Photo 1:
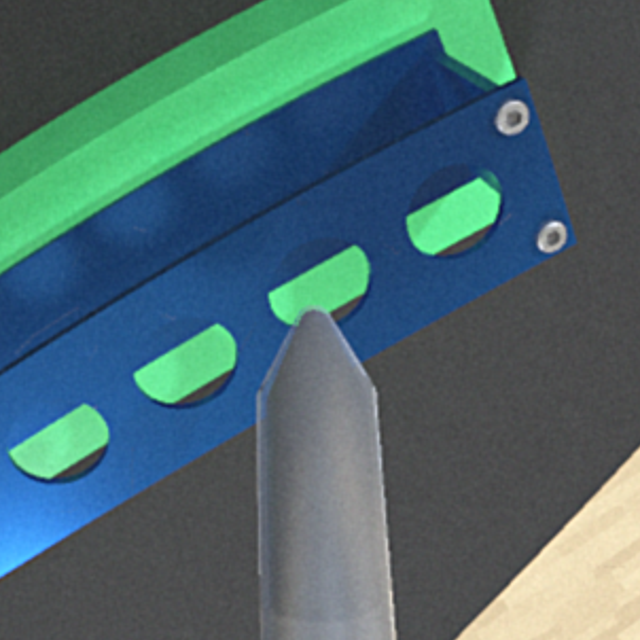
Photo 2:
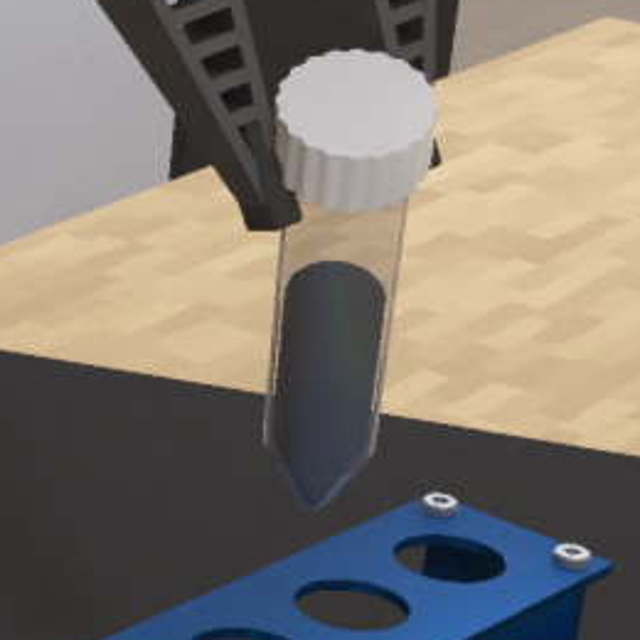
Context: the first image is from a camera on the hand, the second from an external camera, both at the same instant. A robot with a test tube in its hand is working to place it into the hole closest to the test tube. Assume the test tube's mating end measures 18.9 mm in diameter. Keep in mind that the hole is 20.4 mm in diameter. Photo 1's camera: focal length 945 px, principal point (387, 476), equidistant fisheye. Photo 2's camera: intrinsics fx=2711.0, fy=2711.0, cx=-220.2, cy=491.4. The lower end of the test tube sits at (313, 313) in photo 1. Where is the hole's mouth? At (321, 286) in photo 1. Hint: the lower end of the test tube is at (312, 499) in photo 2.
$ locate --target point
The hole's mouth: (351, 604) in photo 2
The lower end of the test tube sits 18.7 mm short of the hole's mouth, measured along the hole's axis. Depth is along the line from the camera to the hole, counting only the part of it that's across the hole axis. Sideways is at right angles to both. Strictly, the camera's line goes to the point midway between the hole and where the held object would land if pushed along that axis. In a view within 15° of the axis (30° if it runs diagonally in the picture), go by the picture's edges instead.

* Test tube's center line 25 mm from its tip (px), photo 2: (322, 405)
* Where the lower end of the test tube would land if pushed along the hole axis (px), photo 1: (284, 266)
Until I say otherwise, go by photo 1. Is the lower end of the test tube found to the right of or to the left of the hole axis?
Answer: Left
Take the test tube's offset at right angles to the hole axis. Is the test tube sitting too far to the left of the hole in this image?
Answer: Yes
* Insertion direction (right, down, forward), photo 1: [-0.35, -0.60, 0.72]
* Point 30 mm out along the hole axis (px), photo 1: (375, 368)
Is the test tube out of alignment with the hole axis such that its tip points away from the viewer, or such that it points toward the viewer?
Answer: Toward
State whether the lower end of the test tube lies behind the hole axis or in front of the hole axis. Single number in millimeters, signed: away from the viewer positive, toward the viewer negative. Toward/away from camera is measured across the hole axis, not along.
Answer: -8.2
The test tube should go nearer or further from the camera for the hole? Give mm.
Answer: Further, 8.2 mm.
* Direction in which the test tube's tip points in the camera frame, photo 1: [-0.07, -0.88, 0.46]
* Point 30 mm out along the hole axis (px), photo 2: (372, 448)
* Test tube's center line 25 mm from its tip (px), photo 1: (318, 441)
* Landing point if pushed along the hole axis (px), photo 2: (300, 595)
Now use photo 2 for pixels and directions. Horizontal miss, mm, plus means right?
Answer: -9.0 mm
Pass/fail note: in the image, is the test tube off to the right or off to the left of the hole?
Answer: Off to the left
